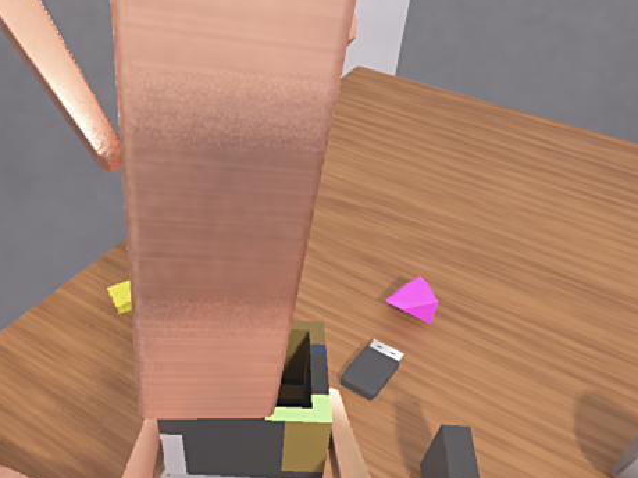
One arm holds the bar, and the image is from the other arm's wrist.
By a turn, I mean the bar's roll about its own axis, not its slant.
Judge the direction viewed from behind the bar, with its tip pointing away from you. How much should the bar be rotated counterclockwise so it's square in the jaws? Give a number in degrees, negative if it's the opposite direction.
25

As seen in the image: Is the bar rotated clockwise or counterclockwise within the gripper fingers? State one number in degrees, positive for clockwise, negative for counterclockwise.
25

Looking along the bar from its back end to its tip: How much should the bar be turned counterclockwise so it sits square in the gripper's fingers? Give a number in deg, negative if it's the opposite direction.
25
